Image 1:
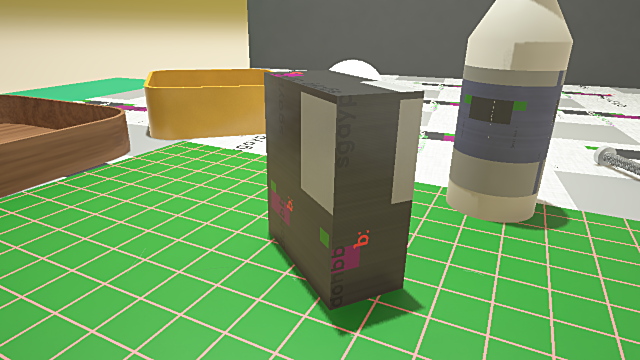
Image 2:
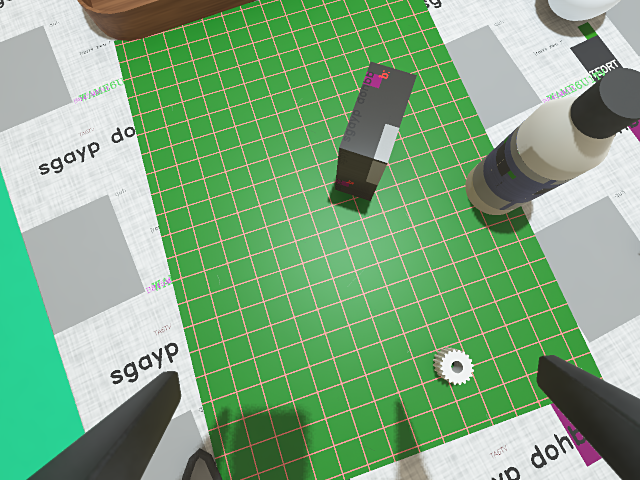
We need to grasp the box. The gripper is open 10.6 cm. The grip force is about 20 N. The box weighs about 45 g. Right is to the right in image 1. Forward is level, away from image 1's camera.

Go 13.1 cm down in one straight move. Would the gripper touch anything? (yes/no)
no
